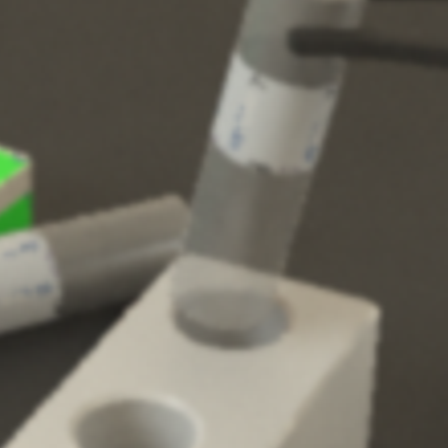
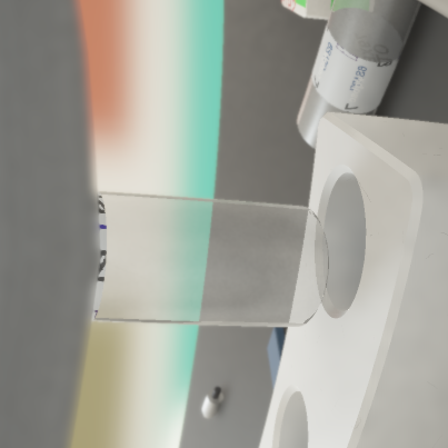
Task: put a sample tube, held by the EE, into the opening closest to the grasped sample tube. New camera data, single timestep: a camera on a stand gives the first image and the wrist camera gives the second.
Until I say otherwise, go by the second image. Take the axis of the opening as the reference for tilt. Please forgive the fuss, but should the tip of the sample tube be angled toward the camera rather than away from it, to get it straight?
Yes
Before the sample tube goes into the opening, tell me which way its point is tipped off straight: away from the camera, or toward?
Away
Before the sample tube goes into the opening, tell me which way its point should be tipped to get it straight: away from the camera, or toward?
Toward
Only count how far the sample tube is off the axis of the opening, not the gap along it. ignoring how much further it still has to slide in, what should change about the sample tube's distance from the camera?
make it closer
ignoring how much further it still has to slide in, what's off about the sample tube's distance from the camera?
it's too far
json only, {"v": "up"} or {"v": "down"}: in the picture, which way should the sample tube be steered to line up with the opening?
{"v": "up"}
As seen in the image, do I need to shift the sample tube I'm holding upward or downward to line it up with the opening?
upward
